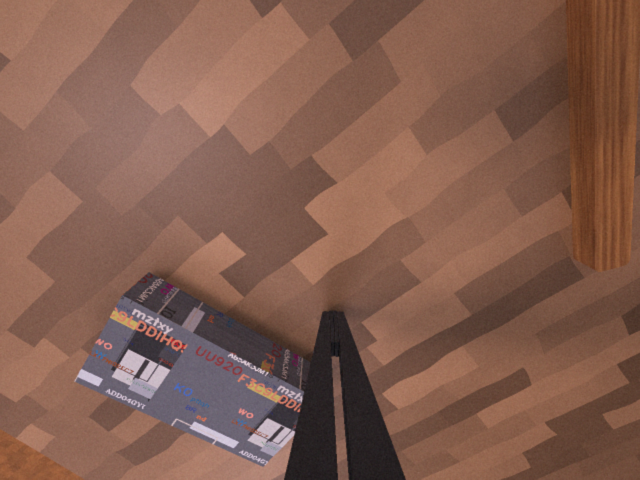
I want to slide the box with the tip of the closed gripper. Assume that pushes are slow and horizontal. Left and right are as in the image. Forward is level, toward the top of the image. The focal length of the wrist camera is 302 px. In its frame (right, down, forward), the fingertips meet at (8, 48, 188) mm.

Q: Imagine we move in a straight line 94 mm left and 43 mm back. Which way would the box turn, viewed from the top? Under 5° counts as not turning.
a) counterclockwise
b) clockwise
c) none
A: c
